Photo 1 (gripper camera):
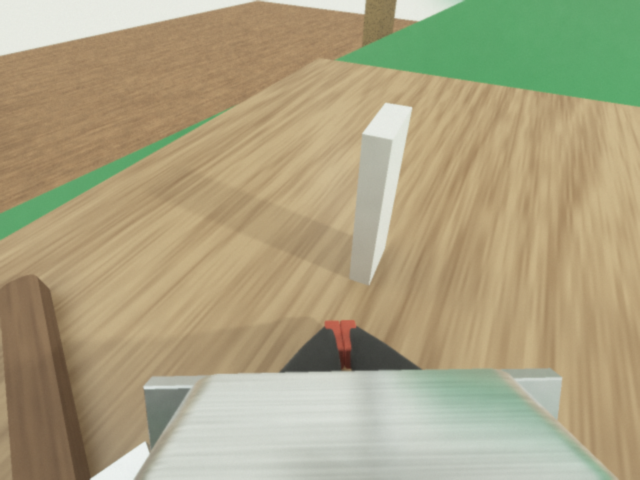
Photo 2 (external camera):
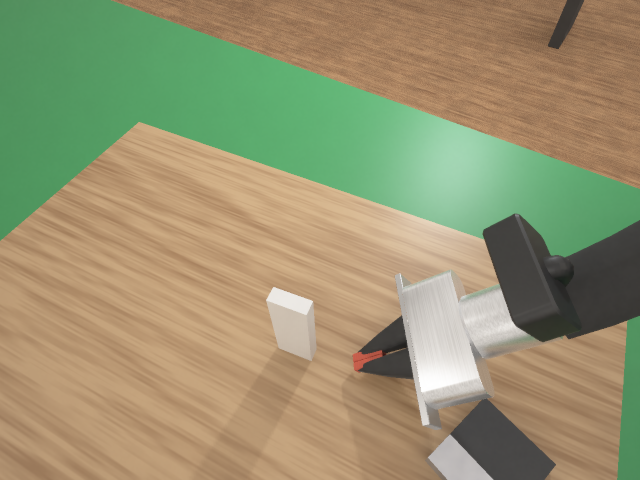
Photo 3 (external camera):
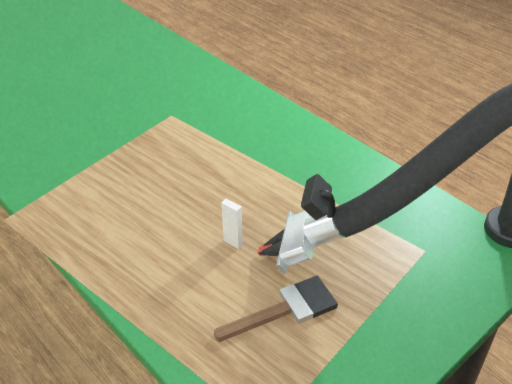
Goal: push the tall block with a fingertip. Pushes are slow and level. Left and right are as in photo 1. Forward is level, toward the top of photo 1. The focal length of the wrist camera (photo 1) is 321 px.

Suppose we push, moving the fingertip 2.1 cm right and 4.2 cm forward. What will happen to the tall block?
It slides, and turns counterclockwise by about 15° (seen from above).
